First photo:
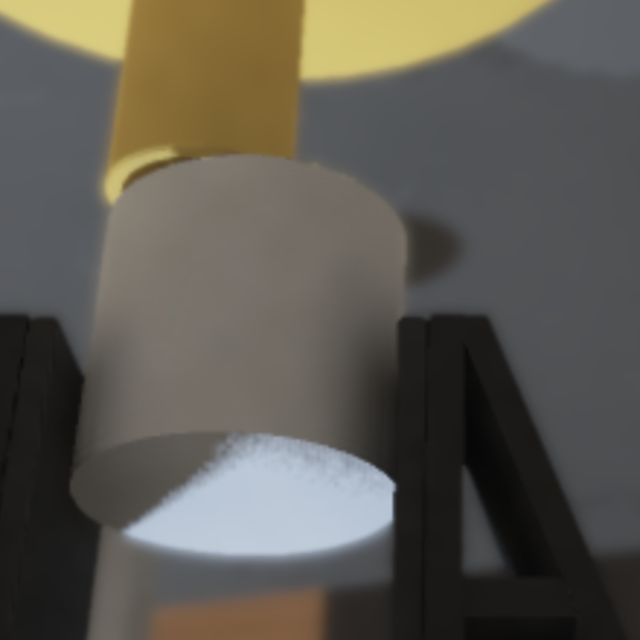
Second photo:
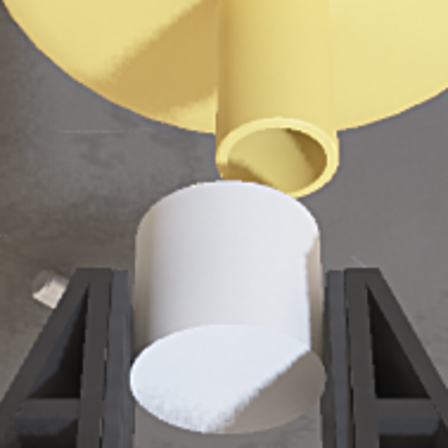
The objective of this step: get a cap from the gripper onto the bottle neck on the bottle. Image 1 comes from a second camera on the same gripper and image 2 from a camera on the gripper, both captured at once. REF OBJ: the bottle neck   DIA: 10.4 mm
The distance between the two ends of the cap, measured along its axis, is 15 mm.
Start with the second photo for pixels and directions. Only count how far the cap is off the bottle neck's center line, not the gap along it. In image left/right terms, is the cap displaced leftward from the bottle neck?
Yes
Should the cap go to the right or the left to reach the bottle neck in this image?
The right
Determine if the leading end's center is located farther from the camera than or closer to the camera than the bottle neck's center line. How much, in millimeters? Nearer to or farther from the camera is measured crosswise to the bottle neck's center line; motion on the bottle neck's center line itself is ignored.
farther, 4 mm
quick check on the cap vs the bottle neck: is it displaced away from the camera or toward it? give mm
away from the camera, 4 mm
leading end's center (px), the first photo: (258, 233)
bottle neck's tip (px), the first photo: (198, 198)
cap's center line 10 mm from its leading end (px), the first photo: (244, 410)
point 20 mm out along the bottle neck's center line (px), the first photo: (161, 545)
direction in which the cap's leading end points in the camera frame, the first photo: [0.00, -0.83, 0.56]
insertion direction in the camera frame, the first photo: [0.00, -0.83, 0.56]
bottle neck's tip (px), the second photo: (277, 161)
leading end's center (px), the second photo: (228, 238)
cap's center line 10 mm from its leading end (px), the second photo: (228, 334)
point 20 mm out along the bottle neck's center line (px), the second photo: (282, 356)
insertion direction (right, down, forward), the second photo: [-0.01, -0.76, 0.64]
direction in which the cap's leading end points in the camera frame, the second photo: [-0.01, -0.77, 0.64]
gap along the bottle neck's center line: 5 mm
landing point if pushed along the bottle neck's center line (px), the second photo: (228, 195)
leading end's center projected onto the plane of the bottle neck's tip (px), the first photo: (265, 155)
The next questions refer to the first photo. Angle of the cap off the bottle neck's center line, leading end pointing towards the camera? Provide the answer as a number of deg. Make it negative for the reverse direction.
0
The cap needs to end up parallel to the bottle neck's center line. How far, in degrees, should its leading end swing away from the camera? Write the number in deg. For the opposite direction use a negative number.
0
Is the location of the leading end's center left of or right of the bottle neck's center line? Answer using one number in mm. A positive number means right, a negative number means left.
3
